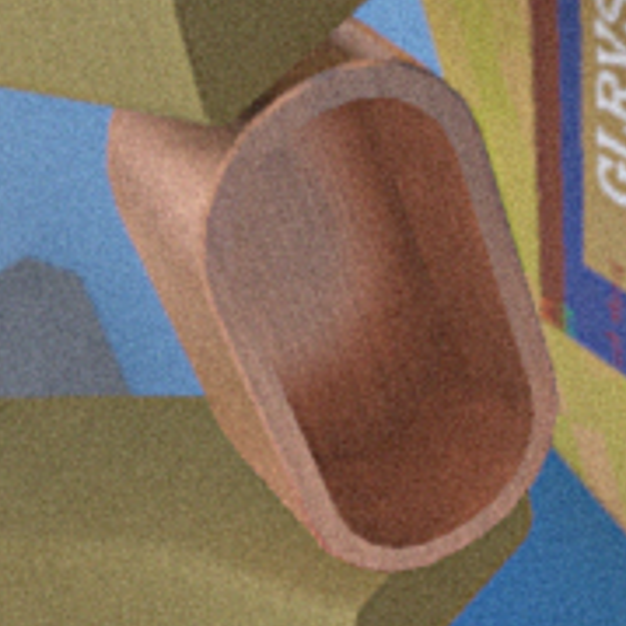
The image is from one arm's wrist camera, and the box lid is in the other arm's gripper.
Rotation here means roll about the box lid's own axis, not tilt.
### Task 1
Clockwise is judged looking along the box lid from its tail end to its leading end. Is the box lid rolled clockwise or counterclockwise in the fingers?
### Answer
Clockwise

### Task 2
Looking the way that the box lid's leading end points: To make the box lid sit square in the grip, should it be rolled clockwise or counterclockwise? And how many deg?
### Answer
Counterclockwise, 7°

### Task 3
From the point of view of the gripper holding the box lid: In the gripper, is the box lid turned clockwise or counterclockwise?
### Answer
Clockwise

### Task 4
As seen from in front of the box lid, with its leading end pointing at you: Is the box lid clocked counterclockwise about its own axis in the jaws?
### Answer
Yes

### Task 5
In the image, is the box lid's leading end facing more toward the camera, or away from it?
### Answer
Toward
